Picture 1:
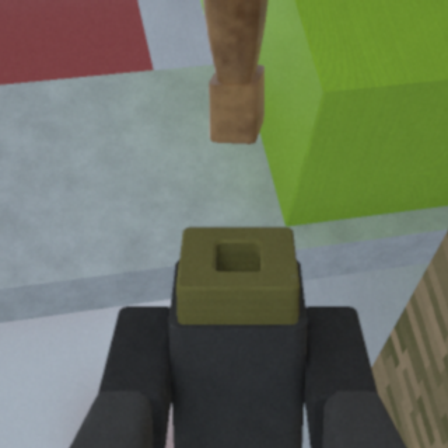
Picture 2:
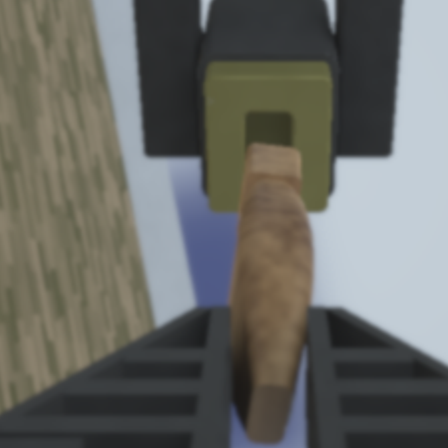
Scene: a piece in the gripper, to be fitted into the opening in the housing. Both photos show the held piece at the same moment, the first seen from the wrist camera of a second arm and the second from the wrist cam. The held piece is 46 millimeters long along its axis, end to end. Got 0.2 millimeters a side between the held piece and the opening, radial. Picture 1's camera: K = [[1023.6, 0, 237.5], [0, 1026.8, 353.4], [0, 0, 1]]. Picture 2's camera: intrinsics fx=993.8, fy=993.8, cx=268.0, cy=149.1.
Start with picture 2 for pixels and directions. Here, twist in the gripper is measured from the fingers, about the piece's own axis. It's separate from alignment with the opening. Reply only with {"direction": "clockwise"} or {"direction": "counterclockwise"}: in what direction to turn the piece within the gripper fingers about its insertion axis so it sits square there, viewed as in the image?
{"direction": "counterclockwise"}
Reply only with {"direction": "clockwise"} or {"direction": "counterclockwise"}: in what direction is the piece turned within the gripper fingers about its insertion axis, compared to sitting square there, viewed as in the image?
{"direction": "clockwise"}
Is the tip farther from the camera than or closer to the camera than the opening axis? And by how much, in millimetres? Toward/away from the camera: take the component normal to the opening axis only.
closer, 6.3 mm
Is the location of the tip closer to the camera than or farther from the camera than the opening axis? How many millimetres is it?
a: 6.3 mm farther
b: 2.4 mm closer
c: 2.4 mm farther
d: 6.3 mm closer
d
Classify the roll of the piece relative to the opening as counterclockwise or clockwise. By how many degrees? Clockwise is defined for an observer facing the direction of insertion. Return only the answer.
clockwise, 8 degrees
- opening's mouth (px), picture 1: (238, 255)
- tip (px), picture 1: (237, 131)
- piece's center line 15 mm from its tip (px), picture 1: (237, 30)
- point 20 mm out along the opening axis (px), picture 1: (238, 140)
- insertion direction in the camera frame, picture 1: [0.00, 0.86, 0.51]
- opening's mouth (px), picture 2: (268, 147)
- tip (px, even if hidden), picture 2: (268, 182)
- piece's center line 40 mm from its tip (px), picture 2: (268, 371)
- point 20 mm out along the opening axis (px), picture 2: (268, 209)
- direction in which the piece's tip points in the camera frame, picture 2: [0.00, -0.44, 0.90]
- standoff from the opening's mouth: 23.6 mm
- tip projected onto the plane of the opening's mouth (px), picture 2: (268, 111)
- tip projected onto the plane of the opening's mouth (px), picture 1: (237, 271)
